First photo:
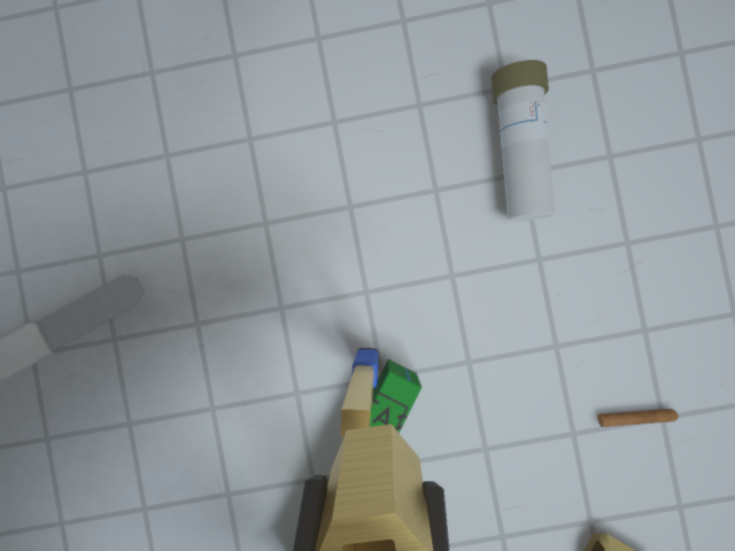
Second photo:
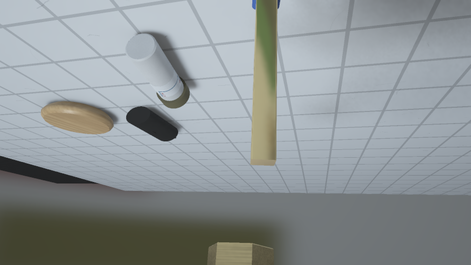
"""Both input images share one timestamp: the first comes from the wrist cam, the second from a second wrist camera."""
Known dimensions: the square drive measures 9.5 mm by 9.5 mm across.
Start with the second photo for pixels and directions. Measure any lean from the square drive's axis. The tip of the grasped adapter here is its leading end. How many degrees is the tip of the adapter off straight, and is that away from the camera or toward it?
9°, away from the camera
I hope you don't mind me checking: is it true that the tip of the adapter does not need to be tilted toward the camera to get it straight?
No
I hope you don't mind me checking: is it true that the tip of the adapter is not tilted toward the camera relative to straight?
Yes
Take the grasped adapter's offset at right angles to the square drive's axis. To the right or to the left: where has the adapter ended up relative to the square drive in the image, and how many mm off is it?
To the left, 7 mm
